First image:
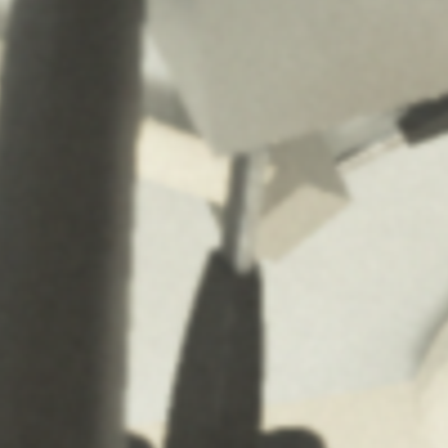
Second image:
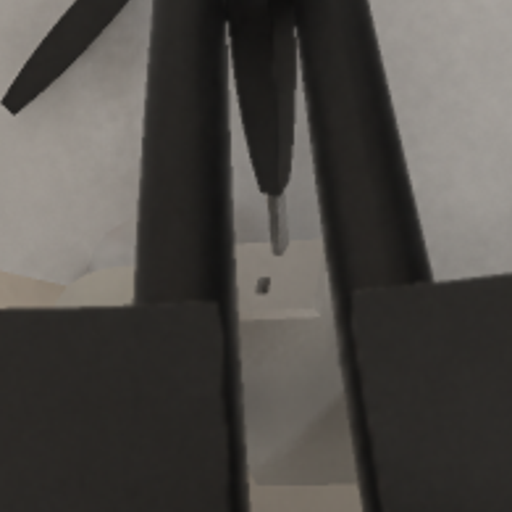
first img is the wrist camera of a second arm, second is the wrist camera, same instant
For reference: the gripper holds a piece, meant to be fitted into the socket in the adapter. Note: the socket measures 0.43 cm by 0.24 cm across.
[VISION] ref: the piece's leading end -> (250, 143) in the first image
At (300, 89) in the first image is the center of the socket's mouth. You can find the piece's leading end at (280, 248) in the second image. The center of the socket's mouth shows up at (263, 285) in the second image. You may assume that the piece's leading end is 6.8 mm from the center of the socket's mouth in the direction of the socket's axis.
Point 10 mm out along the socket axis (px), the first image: (306, 169)
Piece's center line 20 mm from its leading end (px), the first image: (230, 299)
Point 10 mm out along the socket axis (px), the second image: (248, 245)
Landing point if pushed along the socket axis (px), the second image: (290, 275)
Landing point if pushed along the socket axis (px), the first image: (246, 88)
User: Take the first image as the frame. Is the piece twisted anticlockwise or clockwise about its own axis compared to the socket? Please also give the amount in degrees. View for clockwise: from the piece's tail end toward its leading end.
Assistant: Unclear from this view: somewhere between 30° clockwise and 7° anticlockwise. A closer look or another angle would help.
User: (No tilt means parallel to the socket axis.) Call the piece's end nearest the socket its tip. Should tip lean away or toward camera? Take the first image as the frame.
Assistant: toward
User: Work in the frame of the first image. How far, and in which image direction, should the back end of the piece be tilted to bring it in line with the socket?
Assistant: 10° to the right
